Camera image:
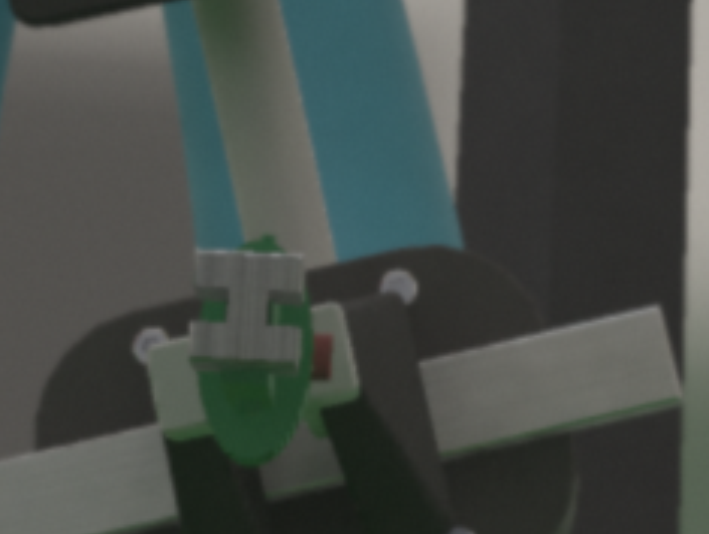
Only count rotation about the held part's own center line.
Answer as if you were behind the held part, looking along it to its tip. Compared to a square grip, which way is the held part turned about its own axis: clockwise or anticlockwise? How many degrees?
16° anticlockwise
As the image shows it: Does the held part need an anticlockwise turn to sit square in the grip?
yes
